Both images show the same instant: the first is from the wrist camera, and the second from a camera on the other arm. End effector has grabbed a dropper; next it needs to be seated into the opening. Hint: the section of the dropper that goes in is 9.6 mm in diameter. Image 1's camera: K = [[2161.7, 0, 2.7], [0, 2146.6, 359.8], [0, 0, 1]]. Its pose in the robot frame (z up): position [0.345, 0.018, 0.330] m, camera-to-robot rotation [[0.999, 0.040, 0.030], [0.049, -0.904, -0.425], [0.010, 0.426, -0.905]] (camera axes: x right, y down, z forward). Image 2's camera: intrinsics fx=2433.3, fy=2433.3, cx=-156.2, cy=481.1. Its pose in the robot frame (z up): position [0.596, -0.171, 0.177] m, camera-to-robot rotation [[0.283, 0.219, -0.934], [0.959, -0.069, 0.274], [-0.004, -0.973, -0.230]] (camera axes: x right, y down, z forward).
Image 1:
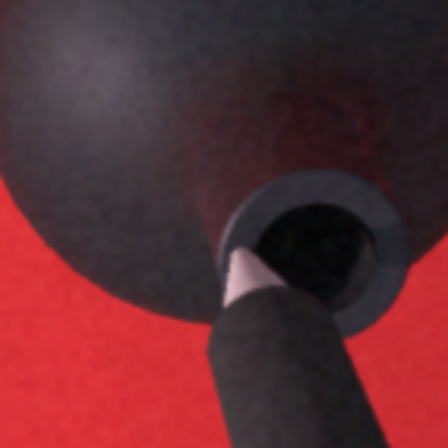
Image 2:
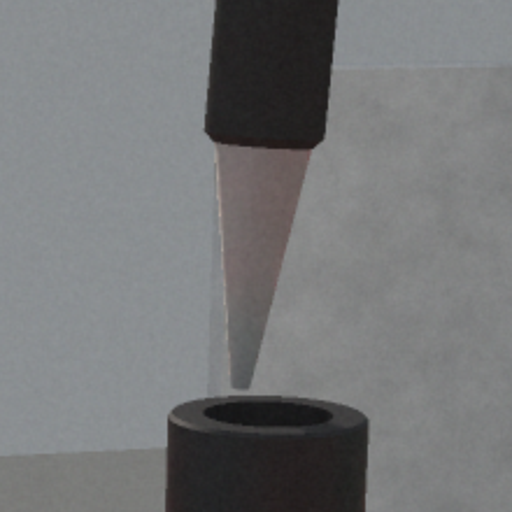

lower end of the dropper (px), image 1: (241, 256)
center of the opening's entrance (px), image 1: (315, 261)
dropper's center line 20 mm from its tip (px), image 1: (265, 325)
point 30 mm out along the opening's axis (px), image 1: (362, 390)
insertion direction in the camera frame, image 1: [-0.01, -0.43, 0.90]
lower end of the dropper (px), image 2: (240, 388)
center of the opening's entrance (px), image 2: (267, 413)
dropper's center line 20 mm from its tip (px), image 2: (258, 191)
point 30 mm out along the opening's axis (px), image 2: (279, 107)
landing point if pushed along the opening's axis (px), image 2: (239, 399)
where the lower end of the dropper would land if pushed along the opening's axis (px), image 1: (240, 252)

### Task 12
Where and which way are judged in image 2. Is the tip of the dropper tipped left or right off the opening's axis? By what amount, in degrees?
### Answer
3° left

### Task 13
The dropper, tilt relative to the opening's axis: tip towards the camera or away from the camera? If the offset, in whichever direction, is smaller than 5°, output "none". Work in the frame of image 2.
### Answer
none

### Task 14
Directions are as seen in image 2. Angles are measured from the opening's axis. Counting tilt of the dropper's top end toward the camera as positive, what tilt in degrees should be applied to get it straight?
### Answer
2°

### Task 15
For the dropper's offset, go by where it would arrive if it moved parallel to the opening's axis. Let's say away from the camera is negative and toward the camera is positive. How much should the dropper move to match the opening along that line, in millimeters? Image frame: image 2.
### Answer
+7.1 mm

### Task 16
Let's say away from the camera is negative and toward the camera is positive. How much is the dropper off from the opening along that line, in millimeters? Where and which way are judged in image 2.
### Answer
-7.1 mm

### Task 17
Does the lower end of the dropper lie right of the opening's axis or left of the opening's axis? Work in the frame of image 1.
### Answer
left
